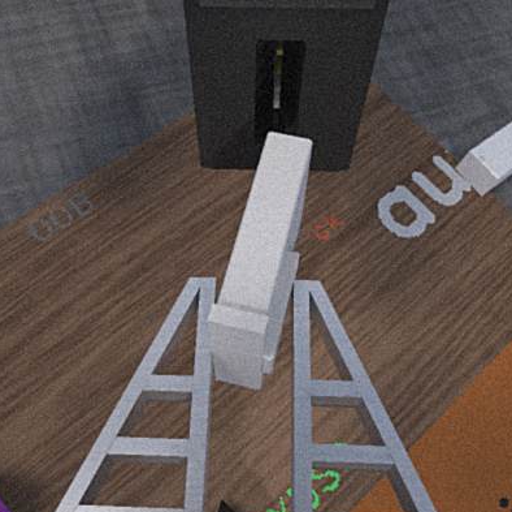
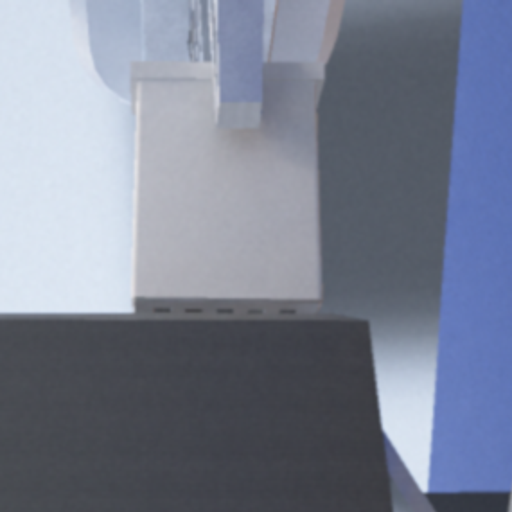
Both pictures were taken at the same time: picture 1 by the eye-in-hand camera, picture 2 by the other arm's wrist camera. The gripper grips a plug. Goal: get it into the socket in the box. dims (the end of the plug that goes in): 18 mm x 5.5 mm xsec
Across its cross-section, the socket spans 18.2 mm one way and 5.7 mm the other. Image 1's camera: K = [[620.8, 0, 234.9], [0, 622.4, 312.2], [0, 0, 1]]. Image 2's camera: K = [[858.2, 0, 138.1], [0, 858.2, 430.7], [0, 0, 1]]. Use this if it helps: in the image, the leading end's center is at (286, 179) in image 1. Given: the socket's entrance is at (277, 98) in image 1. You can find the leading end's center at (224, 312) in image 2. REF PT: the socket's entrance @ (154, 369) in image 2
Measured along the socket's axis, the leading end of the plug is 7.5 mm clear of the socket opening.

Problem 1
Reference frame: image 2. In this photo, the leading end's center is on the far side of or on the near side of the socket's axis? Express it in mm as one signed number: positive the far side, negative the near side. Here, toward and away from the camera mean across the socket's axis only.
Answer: 2
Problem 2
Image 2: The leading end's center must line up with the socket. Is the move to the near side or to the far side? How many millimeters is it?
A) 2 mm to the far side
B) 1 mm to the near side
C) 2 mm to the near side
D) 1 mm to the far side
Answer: C
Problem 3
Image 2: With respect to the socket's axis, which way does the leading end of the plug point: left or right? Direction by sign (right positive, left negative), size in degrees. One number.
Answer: -1
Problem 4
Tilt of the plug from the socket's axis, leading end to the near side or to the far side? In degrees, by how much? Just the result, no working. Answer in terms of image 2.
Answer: Far side, 12°
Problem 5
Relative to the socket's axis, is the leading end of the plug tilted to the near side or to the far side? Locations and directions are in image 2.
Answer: Far side
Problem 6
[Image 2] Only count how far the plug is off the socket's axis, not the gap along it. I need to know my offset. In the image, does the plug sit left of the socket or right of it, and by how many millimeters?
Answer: Right of it, 7 mm
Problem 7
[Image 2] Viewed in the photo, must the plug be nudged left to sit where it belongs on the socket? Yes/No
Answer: Yes
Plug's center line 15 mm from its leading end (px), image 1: (259, 277)
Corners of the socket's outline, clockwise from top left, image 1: (255, 39), (306, 40), (294, 146), (254, 145)
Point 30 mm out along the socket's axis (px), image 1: (274, 313)
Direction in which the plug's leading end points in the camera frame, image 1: [0.25, -0.89, 0.39]
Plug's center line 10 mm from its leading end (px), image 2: (224, 219)
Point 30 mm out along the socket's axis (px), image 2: (156, 130)
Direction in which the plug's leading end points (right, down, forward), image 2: [-0.03, 0.97, -0.26]
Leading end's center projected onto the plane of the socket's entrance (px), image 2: (227, 379)
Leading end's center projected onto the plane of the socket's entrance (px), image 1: (286, 134)
